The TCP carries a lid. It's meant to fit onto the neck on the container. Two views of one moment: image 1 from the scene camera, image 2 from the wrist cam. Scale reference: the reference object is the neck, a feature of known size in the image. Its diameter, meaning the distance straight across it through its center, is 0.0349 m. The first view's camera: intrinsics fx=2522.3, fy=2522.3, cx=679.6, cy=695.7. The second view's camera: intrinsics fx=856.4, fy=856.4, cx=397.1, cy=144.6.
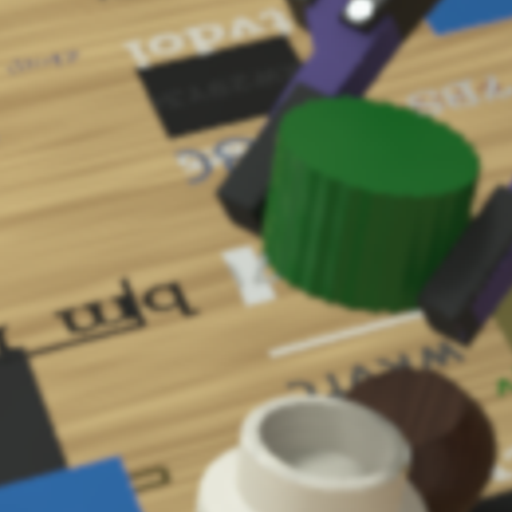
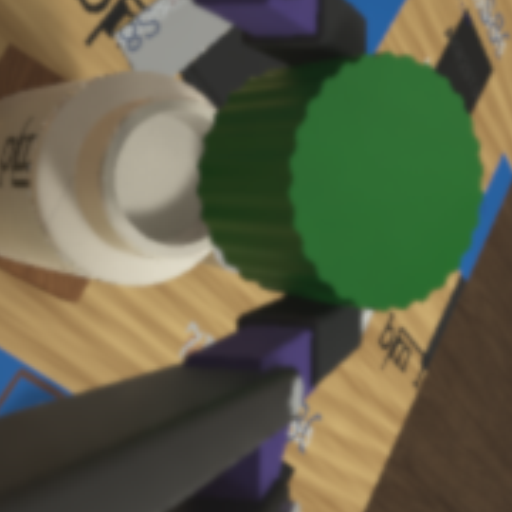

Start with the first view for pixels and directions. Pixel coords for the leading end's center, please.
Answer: (359, 262)
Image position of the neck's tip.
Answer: (327, 439)
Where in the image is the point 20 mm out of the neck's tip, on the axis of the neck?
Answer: (342, 358)
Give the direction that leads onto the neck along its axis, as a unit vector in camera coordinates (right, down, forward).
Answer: [-0.24, 0.77, 0.59]
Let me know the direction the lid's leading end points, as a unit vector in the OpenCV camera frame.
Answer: [-0.24, 0.77, 0.59]
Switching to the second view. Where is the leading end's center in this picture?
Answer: (297, 179)
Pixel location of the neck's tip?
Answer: (180, 178)
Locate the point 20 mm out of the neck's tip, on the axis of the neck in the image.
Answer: (229, 178)
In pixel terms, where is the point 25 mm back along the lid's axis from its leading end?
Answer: (393, 181)
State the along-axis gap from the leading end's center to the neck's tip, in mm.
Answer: 42.5 mm
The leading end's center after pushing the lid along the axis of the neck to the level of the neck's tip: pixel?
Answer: (180, 178)
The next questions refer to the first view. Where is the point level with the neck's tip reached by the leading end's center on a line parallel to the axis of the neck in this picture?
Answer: (326, 439)
